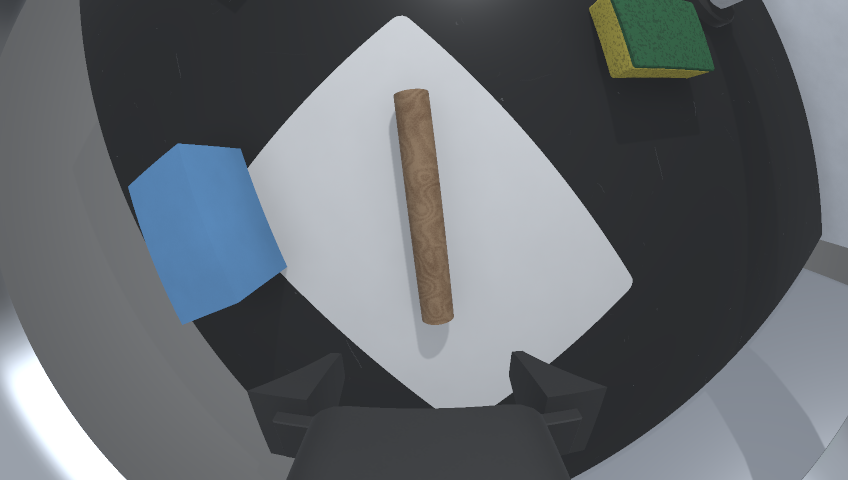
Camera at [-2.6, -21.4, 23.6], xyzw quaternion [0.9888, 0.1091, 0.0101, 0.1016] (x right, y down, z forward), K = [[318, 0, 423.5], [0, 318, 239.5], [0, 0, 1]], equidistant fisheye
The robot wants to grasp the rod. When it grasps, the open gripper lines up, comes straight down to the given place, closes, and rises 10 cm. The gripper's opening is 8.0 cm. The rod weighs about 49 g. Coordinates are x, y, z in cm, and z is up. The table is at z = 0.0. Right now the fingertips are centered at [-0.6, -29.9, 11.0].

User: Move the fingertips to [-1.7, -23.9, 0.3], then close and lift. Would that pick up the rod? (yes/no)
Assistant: yes

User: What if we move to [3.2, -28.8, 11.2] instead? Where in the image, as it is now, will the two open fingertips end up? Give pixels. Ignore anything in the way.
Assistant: [426, 365] and [585, 353]

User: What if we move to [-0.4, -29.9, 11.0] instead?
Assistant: [348, 366] and [514, 363]

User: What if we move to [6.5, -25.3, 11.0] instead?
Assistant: [516, 309] and [654, 297]

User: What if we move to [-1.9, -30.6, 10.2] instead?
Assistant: [322, 361] and [479, 362]
